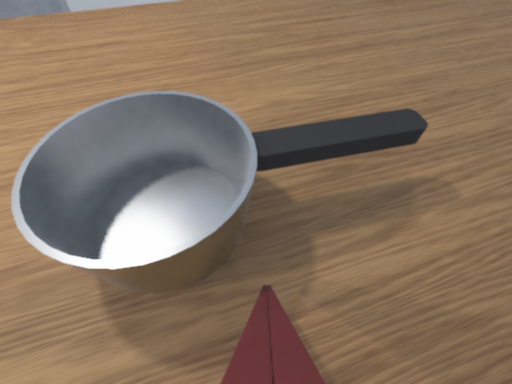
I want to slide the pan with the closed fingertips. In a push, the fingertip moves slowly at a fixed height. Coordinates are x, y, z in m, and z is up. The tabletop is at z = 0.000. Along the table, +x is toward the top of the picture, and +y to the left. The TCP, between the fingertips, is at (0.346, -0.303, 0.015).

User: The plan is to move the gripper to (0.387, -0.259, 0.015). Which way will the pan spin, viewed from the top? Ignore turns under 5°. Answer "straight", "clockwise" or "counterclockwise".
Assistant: straight

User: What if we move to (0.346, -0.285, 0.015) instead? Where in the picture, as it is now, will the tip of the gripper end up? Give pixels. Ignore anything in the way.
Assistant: (236, 289)
